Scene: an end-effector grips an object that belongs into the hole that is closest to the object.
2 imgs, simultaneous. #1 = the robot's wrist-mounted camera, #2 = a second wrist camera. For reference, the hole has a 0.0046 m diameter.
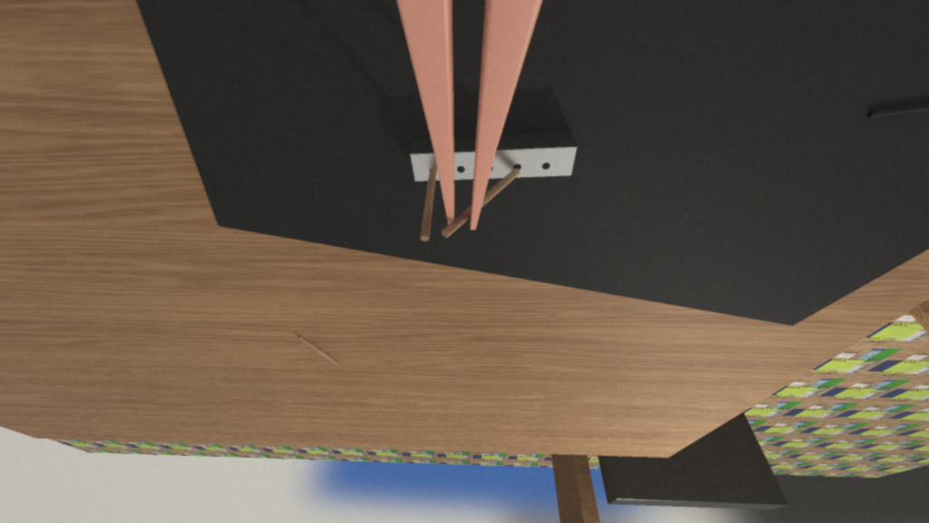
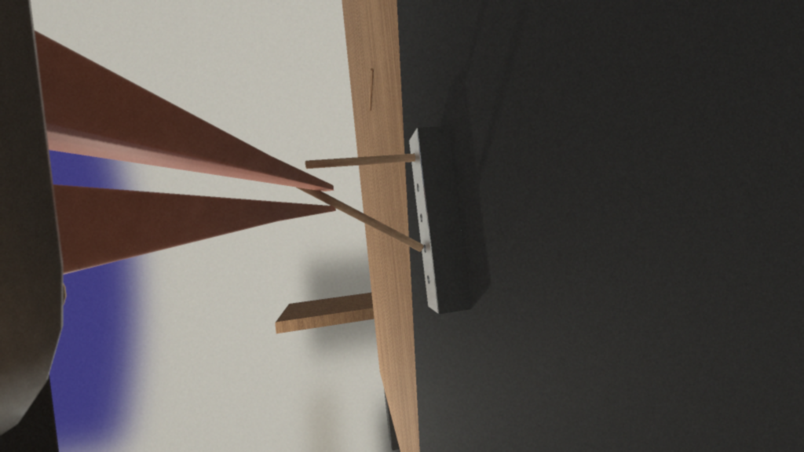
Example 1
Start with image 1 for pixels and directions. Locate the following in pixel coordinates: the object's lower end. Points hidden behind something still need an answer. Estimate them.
(516, 171)

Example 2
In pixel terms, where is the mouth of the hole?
(517, 167)

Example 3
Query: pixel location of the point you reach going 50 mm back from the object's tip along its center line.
(469, 212)

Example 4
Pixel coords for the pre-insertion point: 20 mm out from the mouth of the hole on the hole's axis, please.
(520, 188)

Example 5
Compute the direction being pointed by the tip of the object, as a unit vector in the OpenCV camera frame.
[0.57, -0.55, 0.61]

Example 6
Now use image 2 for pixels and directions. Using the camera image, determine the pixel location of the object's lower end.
(421, 248)

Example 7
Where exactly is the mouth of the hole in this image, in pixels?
(424, 248)

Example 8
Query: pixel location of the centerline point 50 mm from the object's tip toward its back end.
(336, 203)

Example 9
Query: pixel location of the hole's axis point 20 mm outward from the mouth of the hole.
(387, 253)

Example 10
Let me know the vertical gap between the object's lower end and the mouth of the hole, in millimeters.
1.1 mm

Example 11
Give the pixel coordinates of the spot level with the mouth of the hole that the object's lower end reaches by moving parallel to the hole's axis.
(423, 248)

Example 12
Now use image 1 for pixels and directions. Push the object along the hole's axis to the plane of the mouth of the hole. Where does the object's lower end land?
(516, 170)

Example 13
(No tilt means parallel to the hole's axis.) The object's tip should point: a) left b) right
a

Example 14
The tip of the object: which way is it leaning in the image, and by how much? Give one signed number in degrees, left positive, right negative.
-30°

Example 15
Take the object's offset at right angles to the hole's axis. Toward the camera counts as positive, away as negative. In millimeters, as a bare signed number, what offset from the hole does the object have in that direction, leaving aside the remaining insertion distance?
-2.0

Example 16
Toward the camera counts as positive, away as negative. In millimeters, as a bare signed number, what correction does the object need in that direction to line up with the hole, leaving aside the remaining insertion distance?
2.0

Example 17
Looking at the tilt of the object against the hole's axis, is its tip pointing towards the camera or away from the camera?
away

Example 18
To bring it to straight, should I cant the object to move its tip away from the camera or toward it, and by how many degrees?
Tip toward the camera, 14°

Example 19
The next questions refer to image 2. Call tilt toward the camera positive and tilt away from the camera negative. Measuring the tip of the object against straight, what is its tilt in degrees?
-10°

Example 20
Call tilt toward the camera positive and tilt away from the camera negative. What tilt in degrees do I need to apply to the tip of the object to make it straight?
+10°

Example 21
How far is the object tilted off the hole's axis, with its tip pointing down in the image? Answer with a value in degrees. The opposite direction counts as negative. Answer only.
32

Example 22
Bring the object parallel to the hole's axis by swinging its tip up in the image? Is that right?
yes
